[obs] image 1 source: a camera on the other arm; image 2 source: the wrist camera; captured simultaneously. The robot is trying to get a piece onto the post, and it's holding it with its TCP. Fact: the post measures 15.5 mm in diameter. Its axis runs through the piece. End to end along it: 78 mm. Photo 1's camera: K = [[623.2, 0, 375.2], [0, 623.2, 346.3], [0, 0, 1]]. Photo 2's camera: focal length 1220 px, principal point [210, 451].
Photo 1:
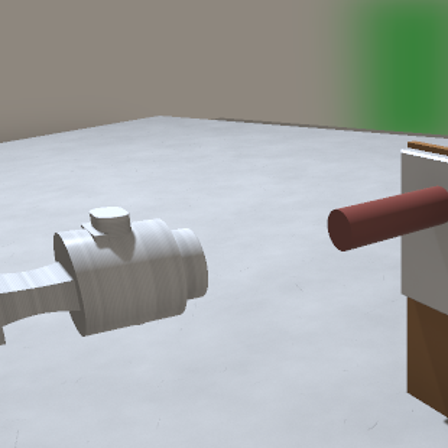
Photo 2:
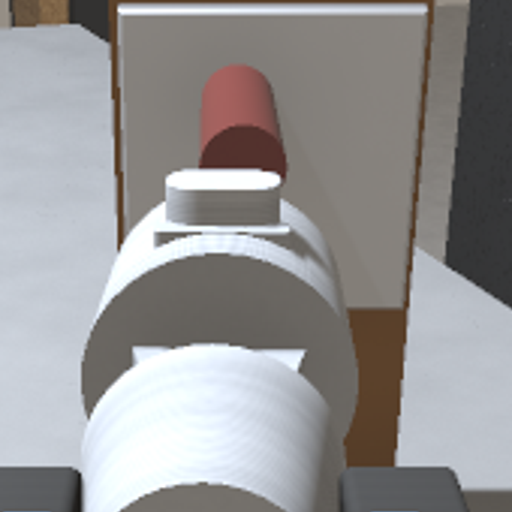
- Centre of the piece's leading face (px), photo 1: [194, 262]
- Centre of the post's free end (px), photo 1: [339, 230]
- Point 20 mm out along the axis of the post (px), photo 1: [292, 242]
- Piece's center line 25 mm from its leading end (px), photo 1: [114, 277]
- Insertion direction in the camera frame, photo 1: [0.78, -0.31, 0.54]
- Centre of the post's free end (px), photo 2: [243, 168]
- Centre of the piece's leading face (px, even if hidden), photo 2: [227, 280]
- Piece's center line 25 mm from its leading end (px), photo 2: [222, 346]
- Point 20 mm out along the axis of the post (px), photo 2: [246, 203]
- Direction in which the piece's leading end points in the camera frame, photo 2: [0.04, -0.44, 0.90]
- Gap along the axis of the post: 55 mm
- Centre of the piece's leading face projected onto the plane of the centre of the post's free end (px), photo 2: [223, 167]
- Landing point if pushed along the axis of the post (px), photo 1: [333, 227]

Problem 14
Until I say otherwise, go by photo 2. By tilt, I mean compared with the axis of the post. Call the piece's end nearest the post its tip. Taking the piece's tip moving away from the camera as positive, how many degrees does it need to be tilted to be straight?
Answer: -3°

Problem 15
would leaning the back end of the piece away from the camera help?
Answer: yes

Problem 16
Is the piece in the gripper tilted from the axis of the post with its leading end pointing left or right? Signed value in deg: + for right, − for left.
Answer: 2

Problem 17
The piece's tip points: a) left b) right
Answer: b

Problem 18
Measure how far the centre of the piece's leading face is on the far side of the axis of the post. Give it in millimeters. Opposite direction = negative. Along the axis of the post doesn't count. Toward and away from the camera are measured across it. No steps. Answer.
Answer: 0
